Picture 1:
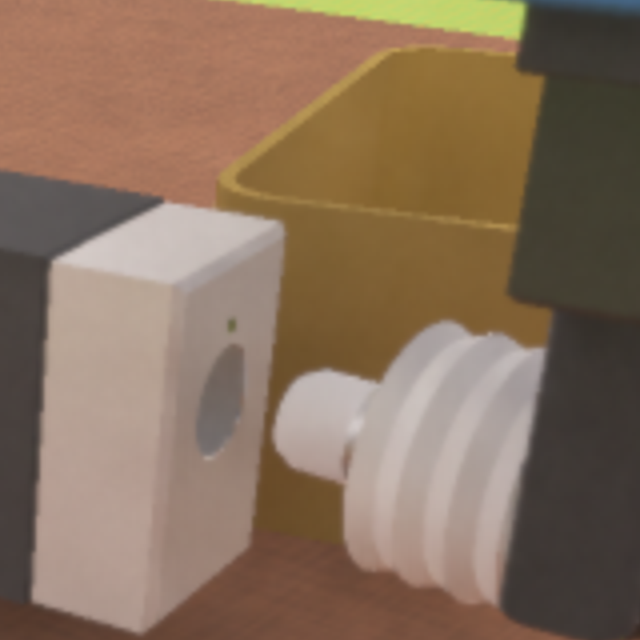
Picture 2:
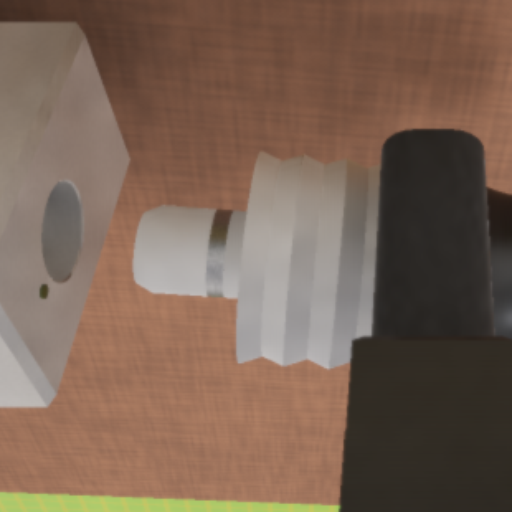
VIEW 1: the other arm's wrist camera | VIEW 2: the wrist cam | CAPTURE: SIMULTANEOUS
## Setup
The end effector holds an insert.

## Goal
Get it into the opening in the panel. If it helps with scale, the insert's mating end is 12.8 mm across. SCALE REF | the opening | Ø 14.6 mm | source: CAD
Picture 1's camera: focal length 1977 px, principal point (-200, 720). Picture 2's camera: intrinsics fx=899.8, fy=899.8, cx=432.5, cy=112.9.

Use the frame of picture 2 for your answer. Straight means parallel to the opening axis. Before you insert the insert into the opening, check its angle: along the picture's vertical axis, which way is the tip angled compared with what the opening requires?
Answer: Up

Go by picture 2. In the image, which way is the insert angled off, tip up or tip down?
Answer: Tip up

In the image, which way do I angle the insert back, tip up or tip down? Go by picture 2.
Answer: Tip down

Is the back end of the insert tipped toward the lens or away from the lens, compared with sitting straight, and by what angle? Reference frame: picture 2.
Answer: Away from the lens, 6.5°

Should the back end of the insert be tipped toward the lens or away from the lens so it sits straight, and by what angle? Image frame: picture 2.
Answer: Toward the lens, 6.5°

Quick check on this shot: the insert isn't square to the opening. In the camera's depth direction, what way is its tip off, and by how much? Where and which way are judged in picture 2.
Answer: Toward the camera, 6.5°

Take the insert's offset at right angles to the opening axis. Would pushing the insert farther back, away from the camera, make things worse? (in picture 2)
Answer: Yes

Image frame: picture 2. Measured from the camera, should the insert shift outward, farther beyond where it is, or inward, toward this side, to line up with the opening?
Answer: Inward

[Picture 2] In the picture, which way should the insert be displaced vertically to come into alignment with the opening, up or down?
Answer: Up
